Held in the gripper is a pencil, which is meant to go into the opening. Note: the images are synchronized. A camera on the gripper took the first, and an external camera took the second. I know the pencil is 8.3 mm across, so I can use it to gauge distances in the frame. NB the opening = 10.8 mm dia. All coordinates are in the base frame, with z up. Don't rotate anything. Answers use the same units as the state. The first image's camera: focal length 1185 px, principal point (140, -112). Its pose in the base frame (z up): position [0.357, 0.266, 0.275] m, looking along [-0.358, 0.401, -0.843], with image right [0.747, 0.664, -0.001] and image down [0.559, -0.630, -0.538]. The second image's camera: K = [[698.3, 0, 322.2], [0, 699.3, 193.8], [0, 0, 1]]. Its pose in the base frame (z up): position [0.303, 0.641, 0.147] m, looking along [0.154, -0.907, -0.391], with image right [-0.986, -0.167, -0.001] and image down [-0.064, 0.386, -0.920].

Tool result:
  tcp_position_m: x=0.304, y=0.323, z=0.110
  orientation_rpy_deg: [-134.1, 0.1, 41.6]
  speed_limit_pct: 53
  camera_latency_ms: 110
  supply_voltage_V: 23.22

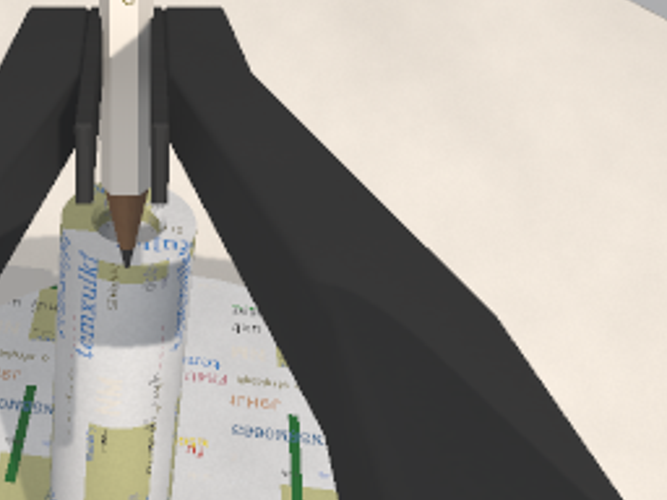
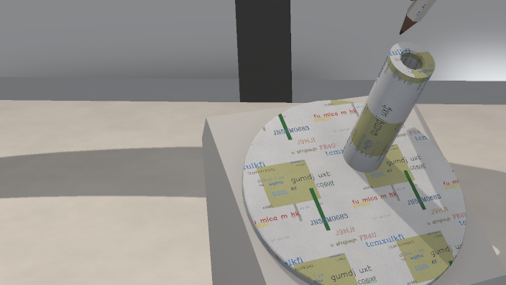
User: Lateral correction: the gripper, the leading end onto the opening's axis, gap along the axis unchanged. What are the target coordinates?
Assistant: x=0.296, y=0.332, z=0.101
